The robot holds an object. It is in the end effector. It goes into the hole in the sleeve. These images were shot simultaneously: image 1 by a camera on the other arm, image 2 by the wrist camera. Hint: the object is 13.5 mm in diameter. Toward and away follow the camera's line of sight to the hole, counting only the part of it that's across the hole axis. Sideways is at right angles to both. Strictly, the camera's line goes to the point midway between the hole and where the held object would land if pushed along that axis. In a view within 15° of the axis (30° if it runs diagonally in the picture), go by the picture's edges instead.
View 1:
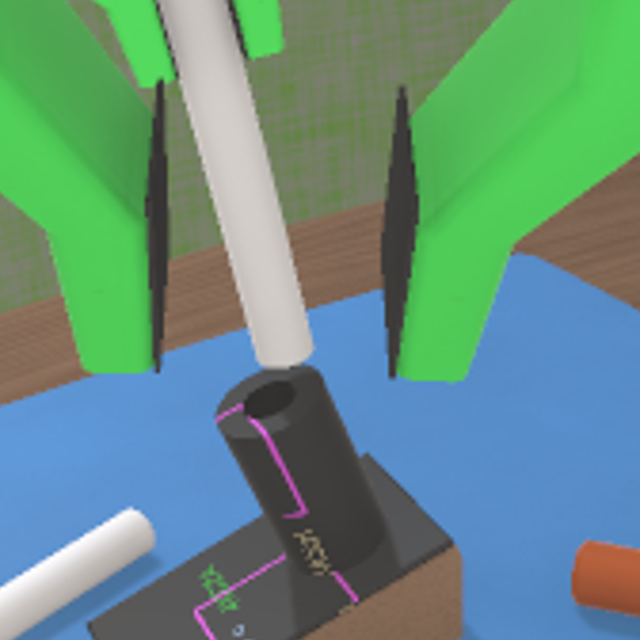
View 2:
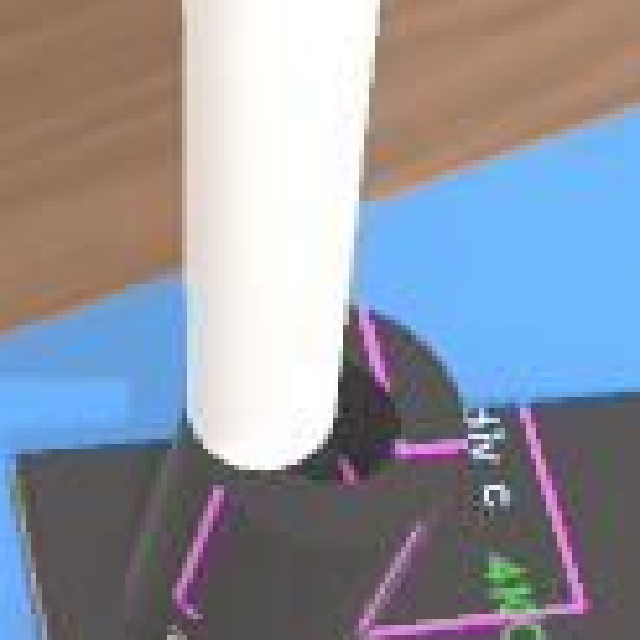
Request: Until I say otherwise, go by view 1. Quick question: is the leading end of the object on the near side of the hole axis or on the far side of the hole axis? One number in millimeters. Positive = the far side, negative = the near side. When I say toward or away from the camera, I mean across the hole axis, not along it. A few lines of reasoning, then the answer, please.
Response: View 1: tip at (285, 351), hole at (268, 399)
View 2: tip at (261, 404), hole at (329, 419)
Let g be the gap along the axis, d the offset away from view 1's camera, and s the offset to the right in view 1
s ≈ 8.3 mm
In view 1 it looks 8.4 mm out along the axis: 0.84 g + 0.54 d - 0.01 s = 8.4
In view 2 it looks -1.3 mm out along the axis: 0.53 g - 0.78 d - 0.35 s = -1.3
Solving: g = 7.9 mm, d = 3.3 mm
So: +3.3
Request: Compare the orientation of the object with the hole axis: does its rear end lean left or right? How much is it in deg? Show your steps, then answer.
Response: Tip at (285, 351)
50 mm back along its center line: (235, 162)
If it were straight, that would be at (198, 174)
The difference has a component of 38.7 px right
At about 4.71 px/mm, that's 38.7 / 4.71 = 8.2 mm
Its rear end leans asin(8.2 / 50) = 9° that way, so its tip points left
So: Right, 9 degrees
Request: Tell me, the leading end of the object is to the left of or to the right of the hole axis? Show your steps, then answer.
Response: Tip at (285, 351), hole at (268, 399)
Gap along the axis ≈ 7.9 mm
Pushed straight in, it lands at (297, 377)
Its miss has a component of 35.3 px right
Scale that way ≈ 4.26 px/mm
Offset = 35.3 / 4.26 = 8.3 mm
So: Right
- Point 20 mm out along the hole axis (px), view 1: (235, 333)
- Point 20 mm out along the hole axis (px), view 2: (379, 309)
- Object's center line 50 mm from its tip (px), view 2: (278, 45)
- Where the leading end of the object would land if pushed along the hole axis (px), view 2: (245, 445)
